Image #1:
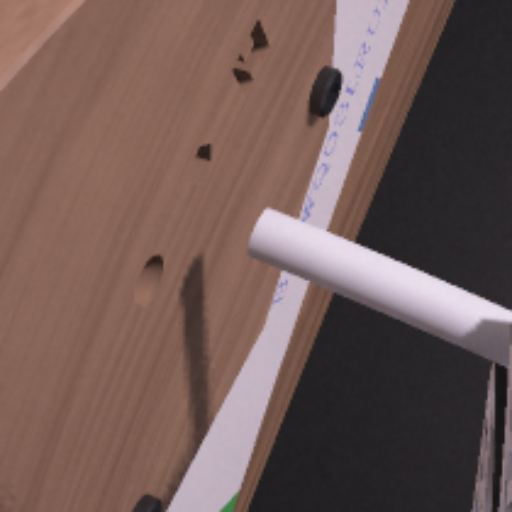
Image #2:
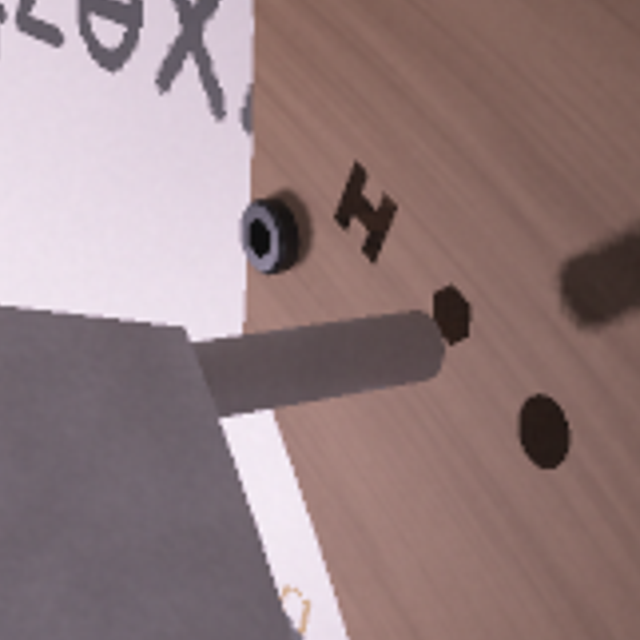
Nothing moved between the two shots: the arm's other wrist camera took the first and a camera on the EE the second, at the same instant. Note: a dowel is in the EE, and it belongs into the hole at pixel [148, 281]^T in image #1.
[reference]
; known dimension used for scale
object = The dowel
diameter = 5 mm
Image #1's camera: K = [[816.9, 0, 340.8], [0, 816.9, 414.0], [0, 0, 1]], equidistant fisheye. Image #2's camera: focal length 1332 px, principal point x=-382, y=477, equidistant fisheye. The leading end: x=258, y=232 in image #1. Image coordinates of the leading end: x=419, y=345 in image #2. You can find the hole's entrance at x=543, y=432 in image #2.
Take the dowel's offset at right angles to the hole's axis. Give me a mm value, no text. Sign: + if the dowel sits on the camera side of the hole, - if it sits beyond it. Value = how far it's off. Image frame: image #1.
-3.0
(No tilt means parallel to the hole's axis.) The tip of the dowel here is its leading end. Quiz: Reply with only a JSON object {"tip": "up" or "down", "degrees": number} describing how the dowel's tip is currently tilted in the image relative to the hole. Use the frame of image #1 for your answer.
{"tip": "up", "degrees": 2}
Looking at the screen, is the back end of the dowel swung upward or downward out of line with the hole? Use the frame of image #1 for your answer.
downward
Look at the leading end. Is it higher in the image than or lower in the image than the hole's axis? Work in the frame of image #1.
Higher
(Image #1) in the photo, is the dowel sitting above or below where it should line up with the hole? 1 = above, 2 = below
1
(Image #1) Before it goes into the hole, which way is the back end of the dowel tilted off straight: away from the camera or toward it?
The back end is tilted 5° away from the camera.
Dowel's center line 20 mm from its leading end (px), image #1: x=455, y=315
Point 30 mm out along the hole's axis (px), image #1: x=451, y=402
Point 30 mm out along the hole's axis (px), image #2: x=210, y=523
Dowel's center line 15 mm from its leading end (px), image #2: x=262, y=371
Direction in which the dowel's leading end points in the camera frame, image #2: [0.97, -0.16, 0.19]
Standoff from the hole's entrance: 7.4 mm
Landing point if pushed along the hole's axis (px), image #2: x=490, y=330
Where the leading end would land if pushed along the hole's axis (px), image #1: x=190, y=207
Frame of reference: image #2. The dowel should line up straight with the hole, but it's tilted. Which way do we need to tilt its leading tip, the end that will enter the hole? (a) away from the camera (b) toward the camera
b
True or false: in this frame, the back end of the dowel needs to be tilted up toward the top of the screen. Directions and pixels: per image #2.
False
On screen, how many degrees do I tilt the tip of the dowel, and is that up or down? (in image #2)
2°, up
